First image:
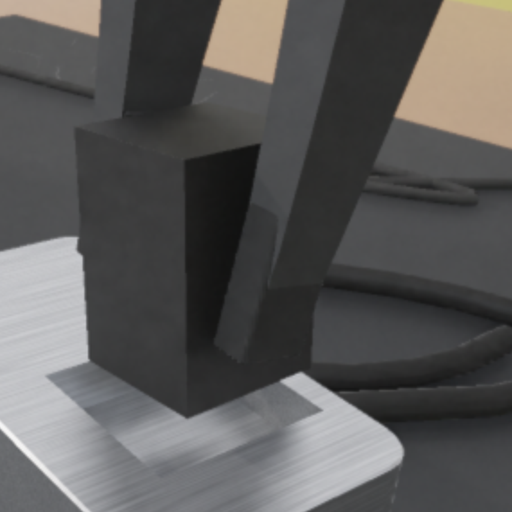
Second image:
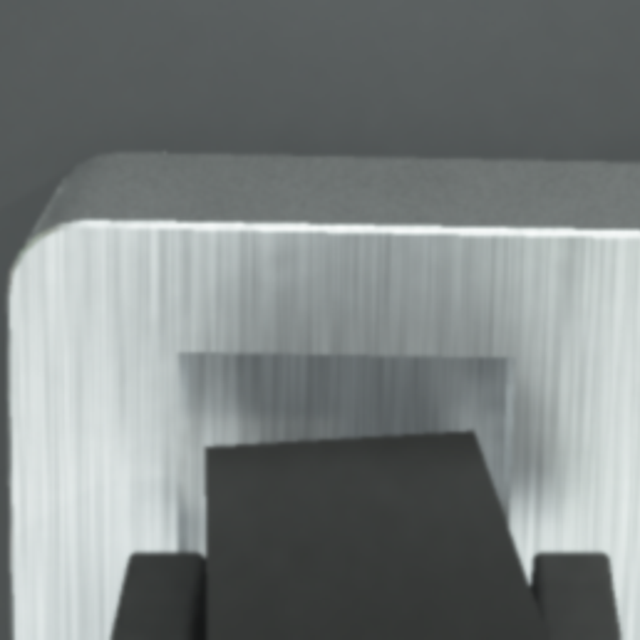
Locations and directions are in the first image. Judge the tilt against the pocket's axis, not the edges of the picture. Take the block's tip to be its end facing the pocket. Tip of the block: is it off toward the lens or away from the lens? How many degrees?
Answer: Toward the lens, 5°
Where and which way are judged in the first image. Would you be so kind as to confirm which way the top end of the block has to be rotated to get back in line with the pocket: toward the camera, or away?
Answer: Toward
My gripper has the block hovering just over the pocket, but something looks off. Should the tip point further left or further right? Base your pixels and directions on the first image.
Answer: Further left.
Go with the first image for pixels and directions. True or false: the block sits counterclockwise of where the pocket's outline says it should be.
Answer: True.
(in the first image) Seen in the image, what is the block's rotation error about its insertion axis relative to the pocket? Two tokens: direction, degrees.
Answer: anticlockwise 2
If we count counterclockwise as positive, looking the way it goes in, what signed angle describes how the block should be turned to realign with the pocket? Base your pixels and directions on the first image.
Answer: -2°
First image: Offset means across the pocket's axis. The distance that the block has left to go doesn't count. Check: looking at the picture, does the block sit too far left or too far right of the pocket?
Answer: Too far right
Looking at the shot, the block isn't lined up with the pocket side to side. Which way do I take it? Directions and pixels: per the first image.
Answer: Left
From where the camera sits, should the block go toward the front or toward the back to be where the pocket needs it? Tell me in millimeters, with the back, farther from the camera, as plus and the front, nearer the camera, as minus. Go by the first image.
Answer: -1.9 mm
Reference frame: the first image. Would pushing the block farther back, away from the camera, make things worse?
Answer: Yes
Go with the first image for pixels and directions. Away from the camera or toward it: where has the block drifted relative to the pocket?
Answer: Away from it
